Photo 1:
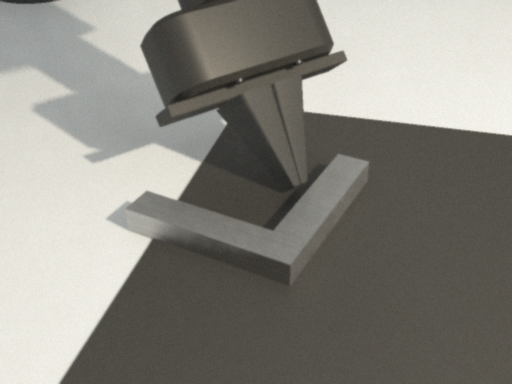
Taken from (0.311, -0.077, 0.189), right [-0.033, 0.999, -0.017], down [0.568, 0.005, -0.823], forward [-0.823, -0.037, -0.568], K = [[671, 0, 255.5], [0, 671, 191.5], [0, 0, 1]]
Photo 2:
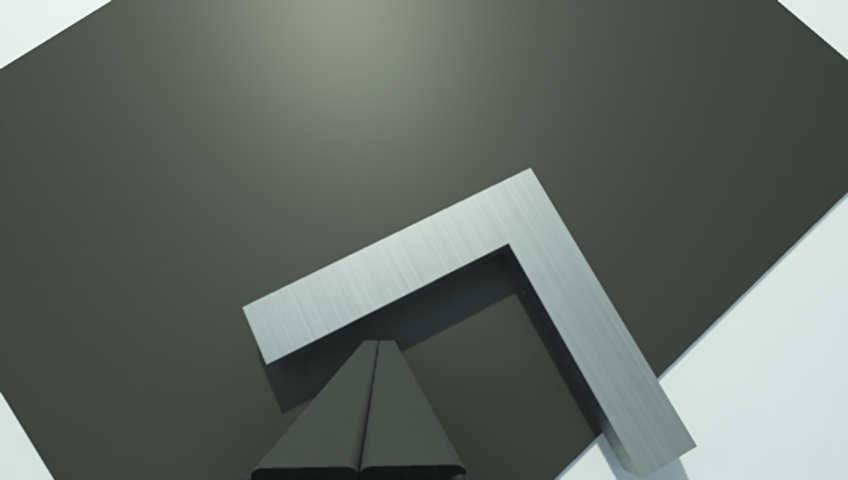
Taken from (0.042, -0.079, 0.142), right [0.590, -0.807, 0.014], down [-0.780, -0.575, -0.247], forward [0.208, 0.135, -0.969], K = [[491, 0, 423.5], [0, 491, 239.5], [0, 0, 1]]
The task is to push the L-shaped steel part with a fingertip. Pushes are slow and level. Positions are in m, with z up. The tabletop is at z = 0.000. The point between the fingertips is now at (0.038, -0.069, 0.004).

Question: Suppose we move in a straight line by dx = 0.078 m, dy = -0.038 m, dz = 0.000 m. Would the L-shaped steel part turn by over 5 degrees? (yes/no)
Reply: no

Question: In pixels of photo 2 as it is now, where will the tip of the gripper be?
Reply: (643, 216)
